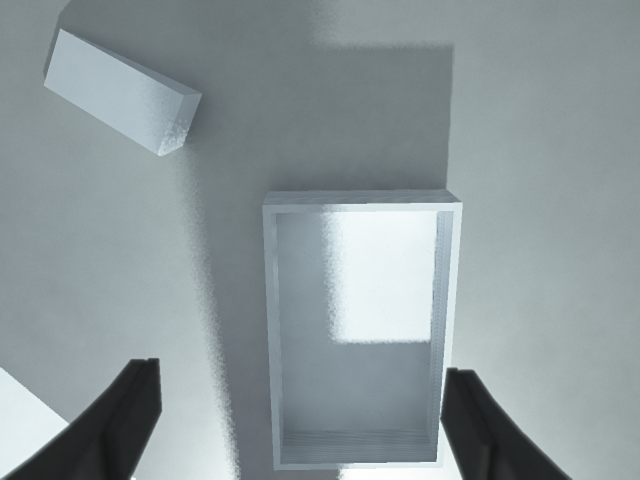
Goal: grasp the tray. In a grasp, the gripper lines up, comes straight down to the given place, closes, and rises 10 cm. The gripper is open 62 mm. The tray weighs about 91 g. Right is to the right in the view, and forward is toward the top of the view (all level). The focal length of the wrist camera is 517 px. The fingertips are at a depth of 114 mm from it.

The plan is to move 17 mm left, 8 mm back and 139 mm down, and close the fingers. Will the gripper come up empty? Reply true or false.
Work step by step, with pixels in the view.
Open fingertips: (208, 237) and (337, 241)
Their height above the table: 35 mm
Way in: clear.
Between the pads: nothing. They close 3 mm short of it.
Answer: true

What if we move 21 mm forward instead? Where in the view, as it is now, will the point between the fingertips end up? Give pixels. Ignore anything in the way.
(301, 301)

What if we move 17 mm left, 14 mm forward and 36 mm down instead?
(244, 272)
